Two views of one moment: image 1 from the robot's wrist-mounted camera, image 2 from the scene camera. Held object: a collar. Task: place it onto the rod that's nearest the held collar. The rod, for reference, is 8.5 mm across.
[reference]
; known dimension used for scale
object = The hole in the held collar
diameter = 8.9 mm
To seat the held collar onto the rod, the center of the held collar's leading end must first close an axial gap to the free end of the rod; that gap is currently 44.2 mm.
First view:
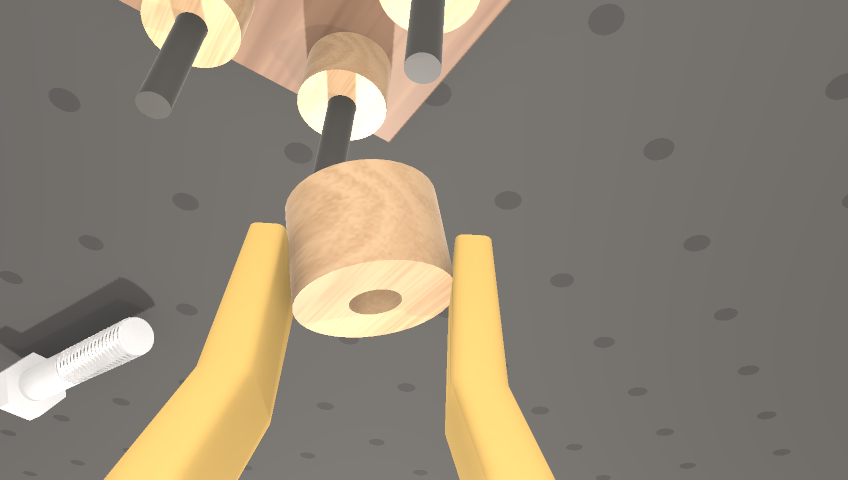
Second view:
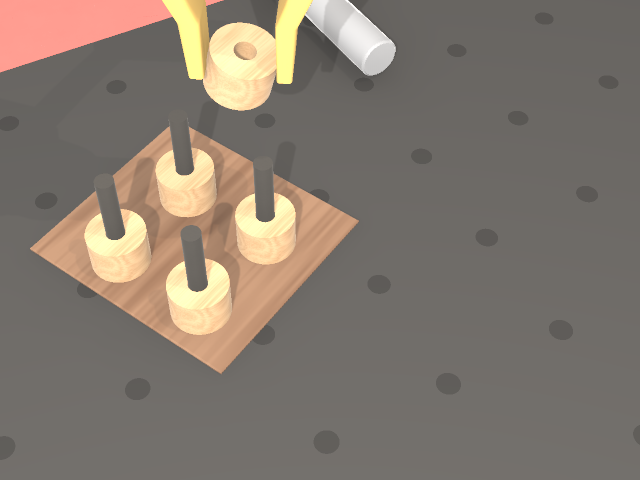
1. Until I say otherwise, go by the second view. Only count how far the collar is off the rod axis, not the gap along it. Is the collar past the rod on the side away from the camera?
Yes
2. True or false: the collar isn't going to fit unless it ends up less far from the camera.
True
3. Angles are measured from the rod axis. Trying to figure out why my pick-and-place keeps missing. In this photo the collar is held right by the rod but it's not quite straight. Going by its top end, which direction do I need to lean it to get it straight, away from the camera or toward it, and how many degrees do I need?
Away from the camera, 10°
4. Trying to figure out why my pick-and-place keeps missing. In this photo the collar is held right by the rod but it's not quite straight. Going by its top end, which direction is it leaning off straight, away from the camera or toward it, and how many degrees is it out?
Toward the camera, 10°
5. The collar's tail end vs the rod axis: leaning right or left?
right
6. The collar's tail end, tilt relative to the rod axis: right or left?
right
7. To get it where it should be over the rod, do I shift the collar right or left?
right
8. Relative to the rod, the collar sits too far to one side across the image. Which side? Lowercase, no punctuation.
left
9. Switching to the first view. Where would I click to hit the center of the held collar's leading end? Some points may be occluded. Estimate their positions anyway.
(361, 206)
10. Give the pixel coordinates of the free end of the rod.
(422, 68)
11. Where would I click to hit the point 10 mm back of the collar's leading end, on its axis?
(368, 253)
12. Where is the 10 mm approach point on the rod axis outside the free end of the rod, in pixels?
(420, 96)
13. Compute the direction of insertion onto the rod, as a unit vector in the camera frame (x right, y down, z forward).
[0.05, -0.77, 0.64]
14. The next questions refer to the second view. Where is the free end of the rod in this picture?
(262, 163)
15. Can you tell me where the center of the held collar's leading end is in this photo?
(237, 82)
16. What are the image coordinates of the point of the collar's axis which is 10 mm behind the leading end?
(241, 66)
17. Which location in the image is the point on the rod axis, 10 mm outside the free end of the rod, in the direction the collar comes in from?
(262, 146)
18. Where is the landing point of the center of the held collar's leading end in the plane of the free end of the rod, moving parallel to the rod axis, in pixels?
(242, 159)
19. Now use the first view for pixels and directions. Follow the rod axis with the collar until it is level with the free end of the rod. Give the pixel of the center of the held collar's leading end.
(383, 60)
